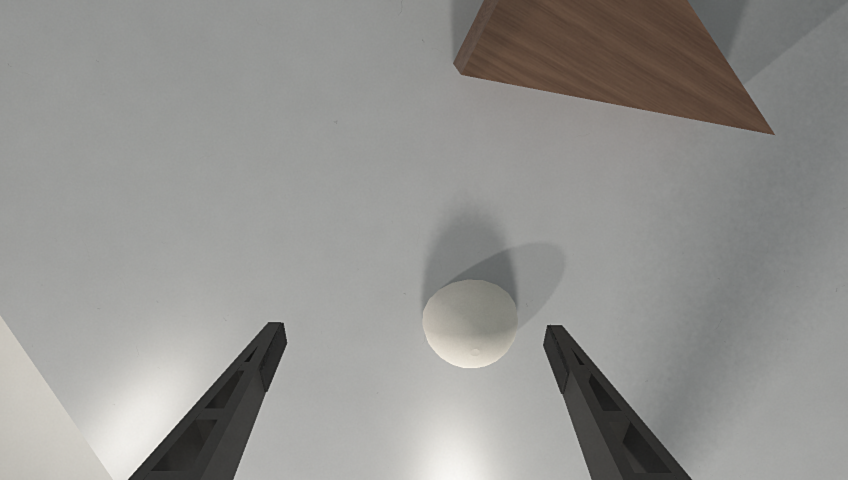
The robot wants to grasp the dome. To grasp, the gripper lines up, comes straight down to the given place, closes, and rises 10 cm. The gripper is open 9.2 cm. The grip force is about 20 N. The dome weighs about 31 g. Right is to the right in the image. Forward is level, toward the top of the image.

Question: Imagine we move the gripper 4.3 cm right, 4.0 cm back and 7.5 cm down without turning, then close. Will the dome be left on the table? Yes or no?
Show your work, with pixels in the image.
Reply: Open fingertips: [412, 297] and [575, 299]
Their height above the table: 1.3 cm
Way in: clear.
The fingers overlap it by 0.7 cm from their tips.
They only catch its edge, so the first finger pushes it aside.
Answer: Yes
